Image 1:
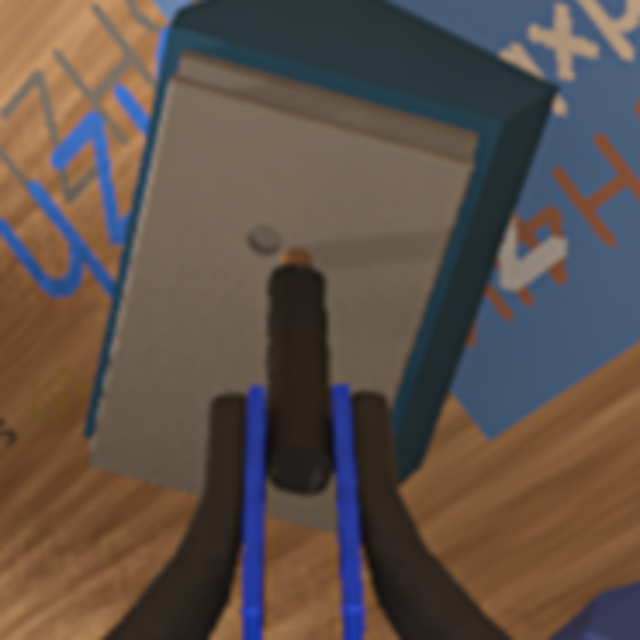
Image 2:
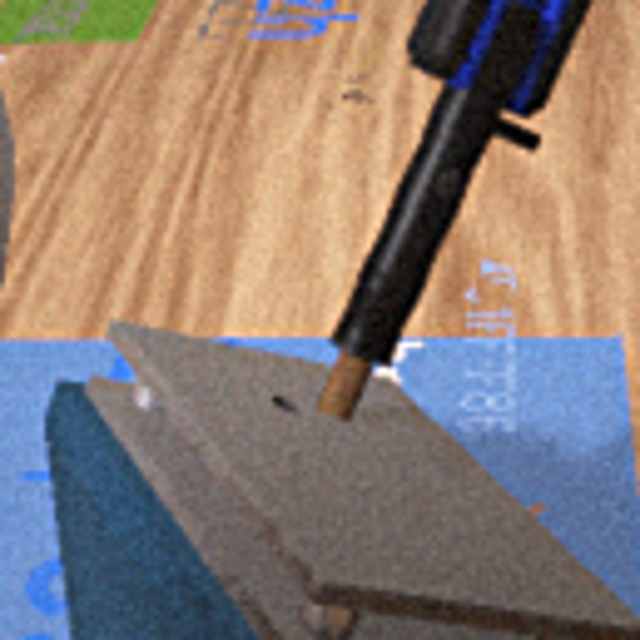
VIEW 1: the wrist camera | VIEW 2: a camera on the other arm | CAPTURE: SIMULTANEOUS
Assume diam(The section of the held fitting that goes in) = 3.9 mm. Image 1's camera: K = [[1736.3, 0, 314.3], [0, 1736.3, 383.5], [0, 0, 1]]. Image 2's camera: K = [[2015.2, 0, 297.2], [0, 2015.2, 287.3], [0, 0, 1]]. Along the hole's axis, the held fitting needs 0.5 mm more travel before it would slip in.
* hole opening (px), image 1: (264, 240)
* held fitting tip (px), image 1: (296, 261)
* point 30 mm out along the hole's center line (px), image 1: (220, 379)
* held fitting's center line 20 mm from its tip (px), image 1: (297, 340)
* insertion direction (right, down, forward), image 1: [0.13, -0.56, 0.82]
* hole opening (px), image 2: (290, 406)
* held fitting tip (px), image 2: (332, 414)
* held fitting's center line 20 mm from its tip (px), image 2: (409, 240)
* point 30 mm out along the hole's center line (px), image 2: (391, 141)
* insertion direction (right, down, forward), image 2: [-0.34, 0.91, 0.24]
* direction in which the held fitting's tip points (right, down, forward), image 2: [-0.40, 0.91, 0.08]
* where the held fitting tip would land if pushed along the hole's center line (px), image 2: (331, 418)
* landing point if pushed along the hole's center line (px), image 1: (296, 259)

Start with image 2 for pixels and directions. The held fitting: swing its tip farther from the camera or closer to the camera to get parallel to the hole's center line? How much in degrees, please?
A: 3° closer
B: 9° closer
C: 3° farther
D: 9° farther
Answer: D

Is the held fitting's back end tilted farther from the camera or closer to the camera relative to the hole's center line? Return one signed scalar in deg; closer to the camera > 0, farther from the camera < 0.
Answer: -9

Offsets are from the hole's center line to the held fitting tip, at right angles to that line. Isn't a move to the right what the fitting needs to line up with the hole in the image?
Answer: No

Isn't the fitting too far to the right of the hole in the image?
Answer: Yes

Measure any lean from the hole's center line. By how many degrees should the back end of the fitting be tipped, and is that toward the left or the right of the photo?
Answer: 3°, toward the left.
